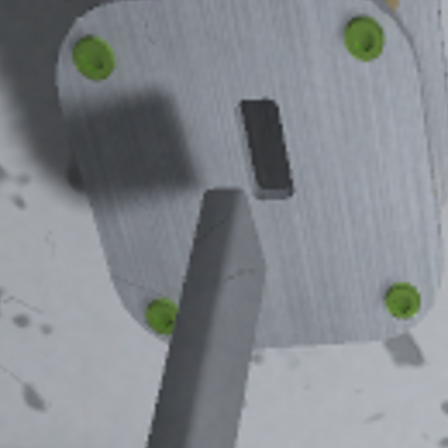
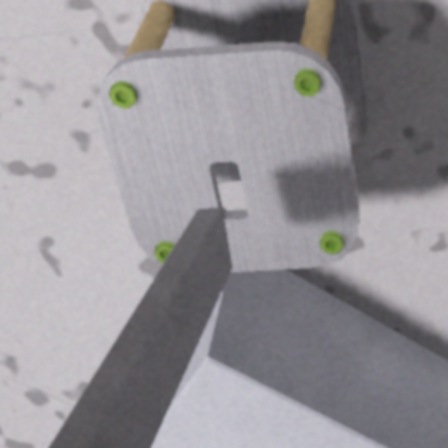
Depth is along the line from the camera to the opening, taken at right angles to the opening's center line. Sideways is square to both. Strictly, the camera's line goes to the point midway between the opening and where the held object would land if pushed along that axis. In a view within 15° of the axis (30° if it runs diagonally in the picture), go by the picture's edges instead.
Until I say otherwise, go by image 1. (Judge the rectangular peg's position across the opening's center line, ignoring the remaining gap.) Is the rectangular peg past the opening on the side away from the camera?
Yes
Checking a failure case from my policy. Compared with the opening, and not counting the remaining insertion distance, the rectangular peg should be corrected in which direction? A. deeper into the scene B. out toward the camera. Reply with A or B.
B
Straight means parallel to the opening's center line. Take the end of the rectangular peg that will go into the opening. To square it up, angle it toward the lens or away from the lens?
Away from the lens
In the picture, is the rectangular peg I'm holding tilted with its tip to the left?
Yes
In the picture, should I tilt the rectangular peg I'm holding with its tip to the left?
No
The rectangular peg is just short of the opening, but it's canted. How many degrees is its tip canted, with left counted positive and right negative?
+6.6°
